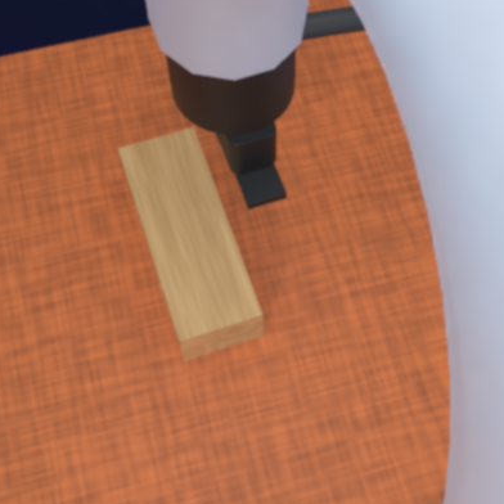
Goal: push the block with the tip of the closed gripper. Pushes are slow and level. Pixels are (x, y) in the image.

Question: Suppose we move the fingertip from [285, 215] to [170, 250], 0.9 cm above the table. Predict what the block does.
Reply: It slides along with almost no turn.
